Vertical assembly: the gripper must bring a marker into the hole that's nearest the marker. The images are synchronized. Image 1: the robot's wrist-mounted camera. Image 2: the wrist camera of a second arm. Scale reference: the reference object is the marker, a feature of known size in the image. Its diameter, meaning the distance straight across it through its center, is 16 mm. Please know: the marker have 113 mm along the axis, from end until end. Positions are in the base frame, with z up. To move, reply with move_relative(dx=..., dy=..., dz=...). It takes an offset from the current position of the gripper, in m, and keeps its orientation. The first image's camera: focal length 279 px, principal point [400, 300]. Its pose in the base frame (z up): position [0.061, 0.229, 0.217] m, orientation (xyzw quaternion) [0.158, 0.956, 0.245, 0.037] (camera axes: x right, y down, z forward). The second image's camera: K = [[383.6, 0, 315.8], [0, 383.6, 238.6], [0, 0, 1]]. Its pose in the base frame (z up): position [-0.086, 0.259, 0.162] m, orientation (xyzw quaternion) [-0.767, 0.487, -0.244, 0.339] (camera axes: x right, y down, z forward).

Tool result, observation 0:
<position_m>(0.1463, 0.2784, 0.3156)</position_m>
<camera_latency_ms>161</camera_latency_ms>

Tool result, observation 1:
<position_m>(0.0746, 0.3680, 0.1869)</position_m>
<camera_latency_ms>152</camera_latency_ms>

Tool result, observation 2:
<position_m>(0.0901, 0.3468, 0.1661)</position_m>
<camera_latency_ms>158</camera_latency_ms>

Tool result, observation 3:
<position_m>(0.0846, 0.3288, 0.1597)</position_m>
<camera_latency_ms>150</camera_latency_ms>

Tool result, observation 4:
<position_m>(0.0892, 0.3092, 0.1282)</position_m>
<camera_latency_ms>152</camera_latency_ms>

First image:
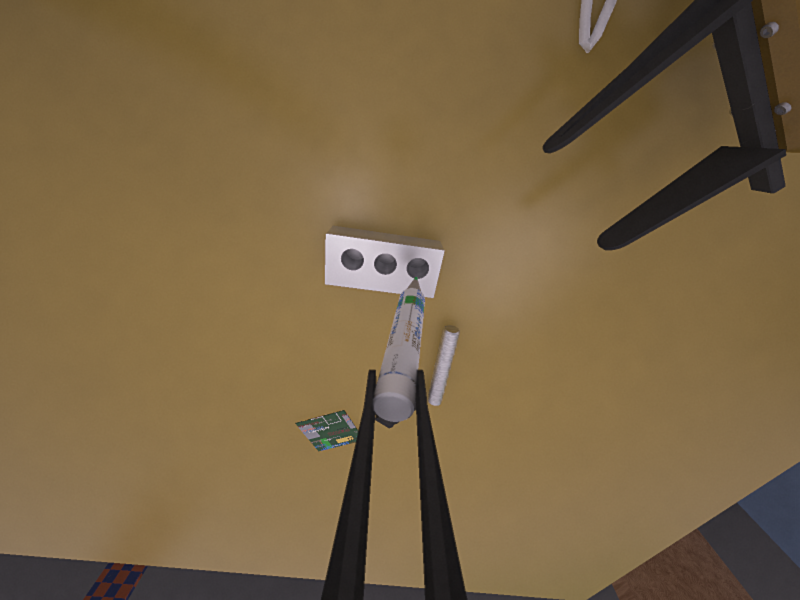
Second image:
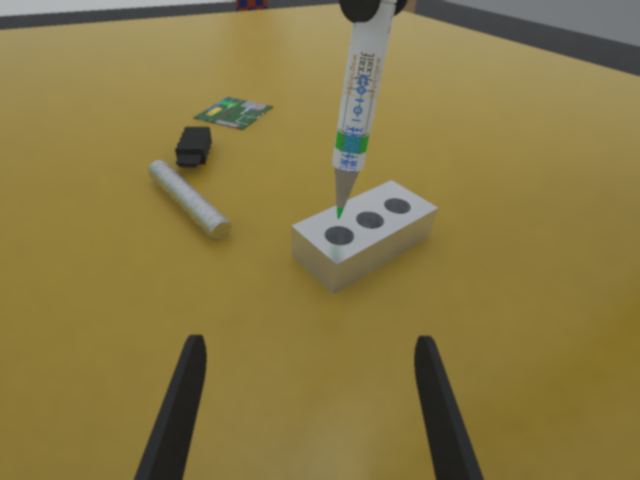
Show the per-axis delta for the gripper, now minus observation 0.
(-0.0571, 0.0308, -0.1874)

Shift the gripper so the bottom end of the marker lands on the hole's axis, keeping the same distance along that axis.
move_relative(dx=-0.0026, dy=-0.0024, dz=0.0000)

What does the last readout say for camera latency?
152 ms
